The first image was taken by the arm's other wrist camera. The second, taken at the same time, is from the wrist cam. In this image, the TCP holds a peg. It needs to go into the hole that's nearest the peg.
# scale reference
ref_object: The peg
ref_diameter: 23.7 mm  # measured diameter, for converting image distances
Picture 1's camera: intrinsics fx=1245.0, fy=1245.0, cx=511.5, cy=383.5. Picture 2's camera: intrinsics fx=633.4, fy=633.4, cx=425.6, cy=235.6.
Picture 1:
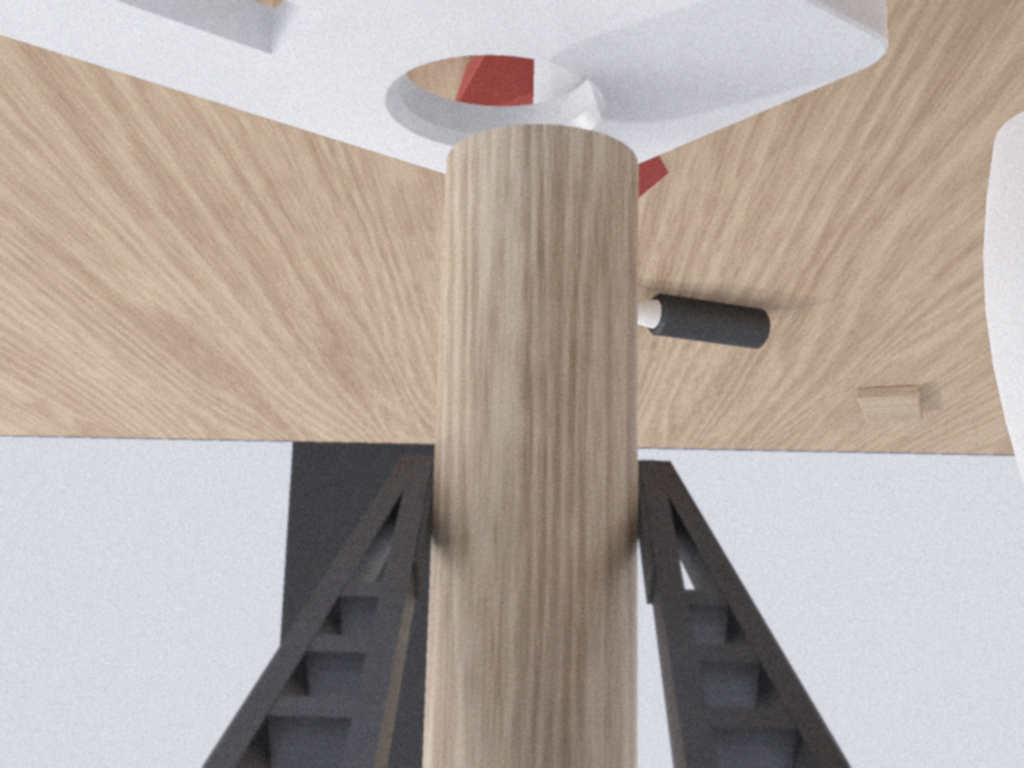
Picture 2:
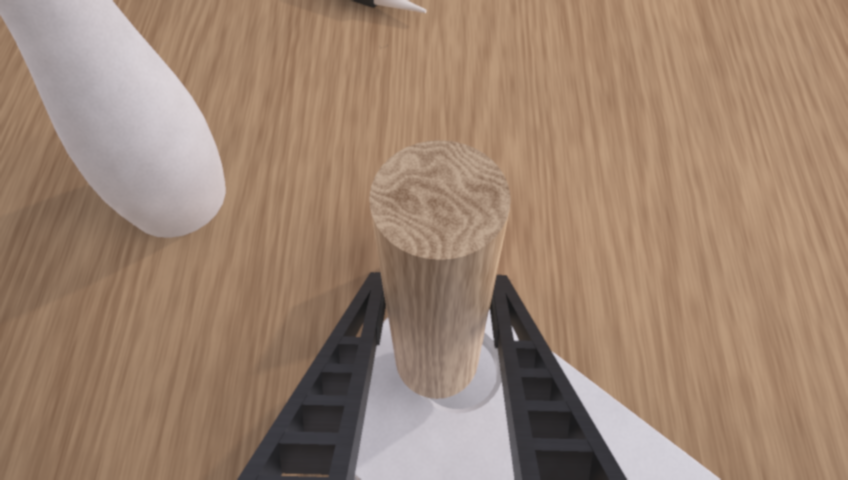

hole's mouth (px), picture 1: [495, 107]
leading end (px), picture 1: [542, 165]
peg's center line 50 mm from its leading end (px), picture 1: [533, 573]
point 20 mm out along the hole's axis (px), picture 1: [490, 260]
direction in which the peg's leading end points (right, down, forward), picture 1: [0.02, -0.97, 0.23]
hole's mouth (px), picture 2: [456, 366]
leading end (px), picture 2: [436, 357]
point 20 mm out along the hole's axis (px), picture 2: [459, 343]
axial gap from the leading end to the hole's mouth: 8 mm
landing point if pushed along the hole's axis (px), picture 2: [436, 365]
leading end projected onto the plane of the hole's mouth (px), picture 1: [543, 108]
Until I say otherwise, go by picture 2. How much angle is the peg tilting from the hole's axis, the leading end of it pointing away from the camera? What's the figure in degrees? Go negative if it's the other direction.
+1
